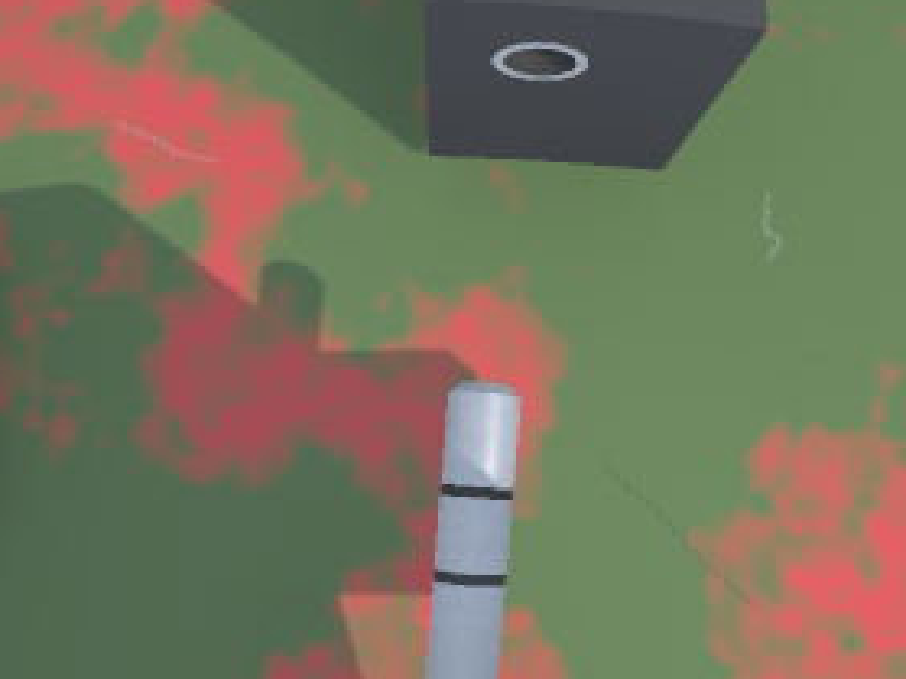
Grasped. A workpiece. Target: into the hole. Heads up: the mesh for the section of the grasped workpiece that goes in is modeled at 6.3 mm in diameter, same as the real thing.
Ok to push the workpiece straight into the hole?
Not yet. Swing the workpiece's rear end 2.6 degrees right, pivoting on its tip. Shift the workpiece 0.0041 m right. Then push it straight in.

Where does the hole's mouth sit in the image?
(540, 62)

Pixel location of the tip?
(485, 385)

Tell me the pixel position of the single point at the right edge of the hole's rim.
(577, 63)

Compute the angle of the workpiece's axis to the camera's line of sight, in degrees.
84.4 degrees

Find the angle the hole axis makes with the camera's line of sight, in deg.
66.0 degrees

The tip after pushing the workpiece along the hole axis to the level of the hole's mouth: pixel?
(494, 61)
